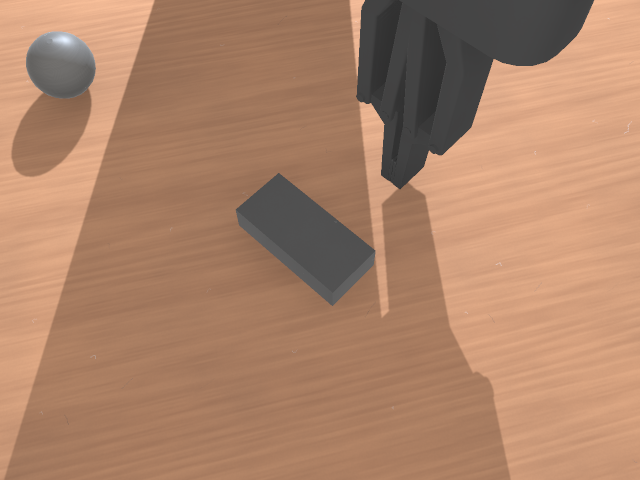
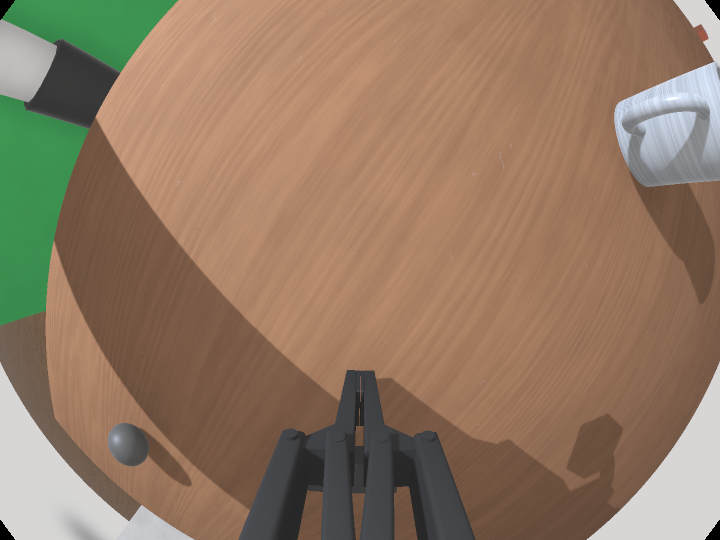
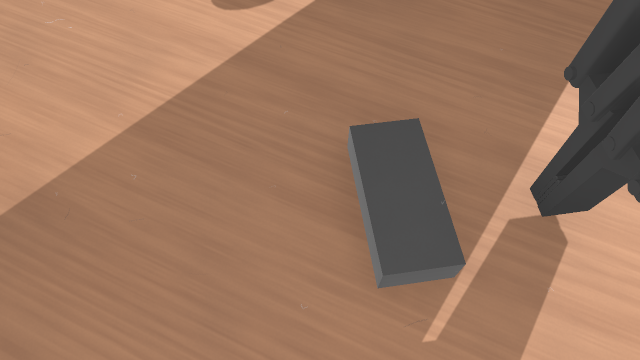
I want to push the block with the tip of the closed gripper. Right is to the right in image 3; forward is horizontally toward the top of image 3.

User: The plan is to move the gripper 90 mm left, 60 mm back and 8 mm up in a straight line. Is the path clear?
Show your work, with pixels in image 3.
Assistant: Path of the gripper's tip: (558, 199) to (344, 351)
Height above the table: 8 mm to 16 mm
After 45 mm, a finger hits the block at (459, 262).
Answer: No
